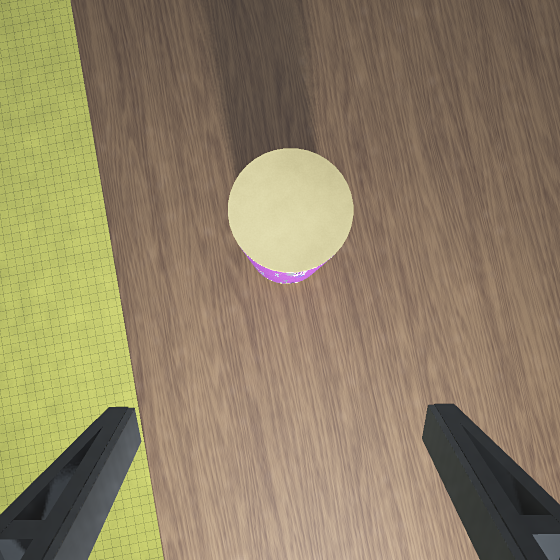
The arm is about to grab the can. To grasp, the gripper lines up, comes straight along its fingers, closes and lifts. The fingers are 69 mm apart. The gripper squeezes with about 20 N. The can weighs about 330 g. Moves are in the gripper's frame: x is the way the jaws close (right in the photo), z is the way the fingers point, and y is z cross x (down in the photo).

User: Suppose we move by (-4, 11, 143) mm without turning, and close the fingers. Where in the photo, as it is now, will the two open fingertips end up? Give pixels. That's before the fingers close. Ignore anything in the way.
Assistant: (217, 268) and (327, 266)

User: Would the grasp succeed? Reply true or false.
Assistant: false
